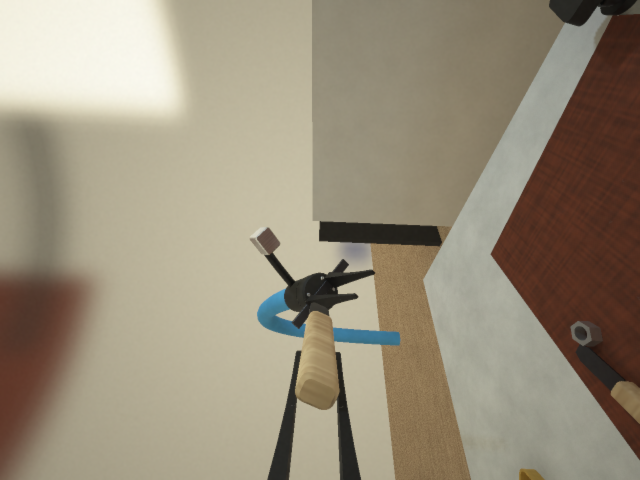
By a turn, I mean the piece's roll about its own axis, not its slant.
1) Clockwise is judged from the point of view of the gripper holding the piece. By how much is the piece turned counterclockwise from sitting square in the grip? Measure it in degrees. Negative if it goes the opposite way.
-23

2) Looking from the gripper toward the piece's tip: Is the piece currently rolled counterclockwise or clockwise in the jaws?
Clockwise

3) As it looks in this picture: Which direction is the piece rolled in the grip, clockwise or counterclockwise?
Clockwise
